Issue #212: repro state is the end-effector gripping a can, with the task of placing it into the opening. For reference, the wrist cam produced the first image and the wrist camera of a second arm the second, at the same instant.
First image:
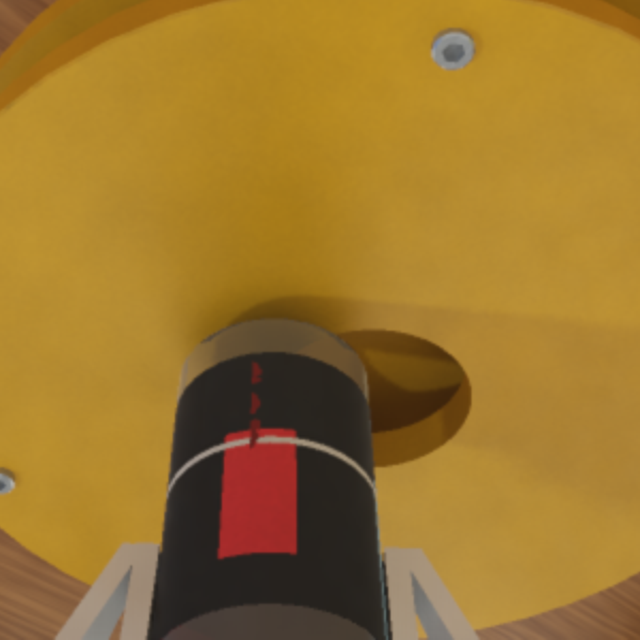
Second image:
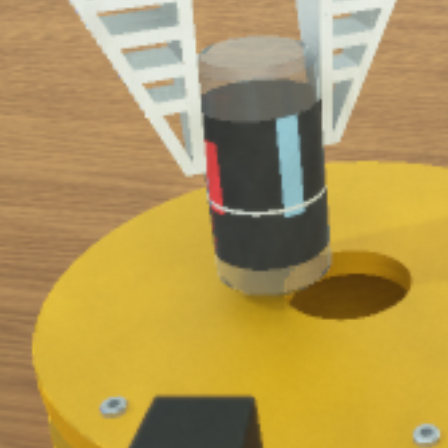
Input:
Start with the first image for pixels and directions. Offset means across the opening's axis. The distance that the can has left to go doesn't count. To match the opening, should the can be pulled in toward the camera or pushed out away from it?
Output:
Pushed out
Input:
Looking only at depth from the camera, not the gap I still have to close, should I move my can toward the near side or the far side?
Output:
Toward the far side.
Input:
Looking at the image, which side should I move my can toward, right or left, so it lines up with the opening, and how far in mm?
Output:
Right, 13.7 mm
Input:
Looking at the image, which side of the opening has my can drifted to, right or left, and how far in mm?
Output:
Left, 13.7 mm
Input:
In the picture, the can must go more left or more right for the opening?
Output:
More right
